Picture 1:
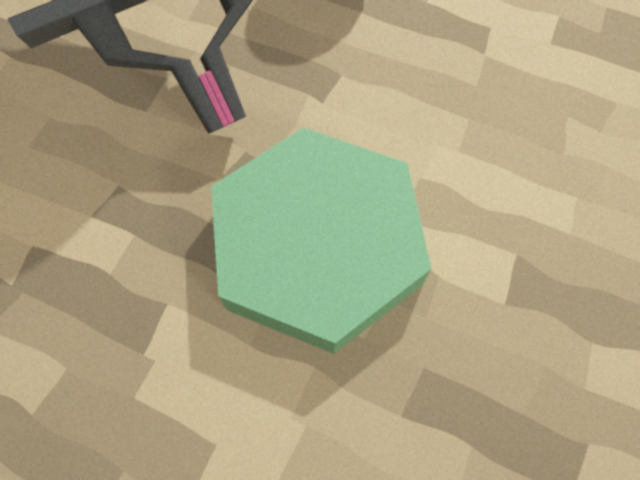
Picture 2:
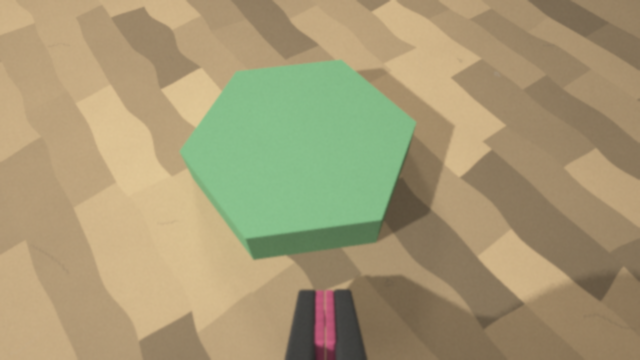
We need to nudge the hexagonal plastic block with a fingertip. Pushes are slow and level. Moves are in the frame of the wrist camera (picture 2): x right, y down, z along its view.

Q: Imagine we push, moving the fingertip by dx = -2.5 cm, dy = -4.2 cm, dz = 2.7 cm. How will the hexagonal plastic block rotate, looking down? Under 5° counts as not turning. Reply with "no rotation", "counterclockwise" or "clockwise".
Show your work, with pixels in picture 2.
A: The push goes from [325, 309] to [248, 154].
In picture 2, it goes mostly up.
The center of mass is at [301, 151]. Projected to the push's height, it's at [300, 147].
The push's line passes left of the center of mass.
Pushing up, left of the center of mass, turns it clockwise.
Answer: clockwise
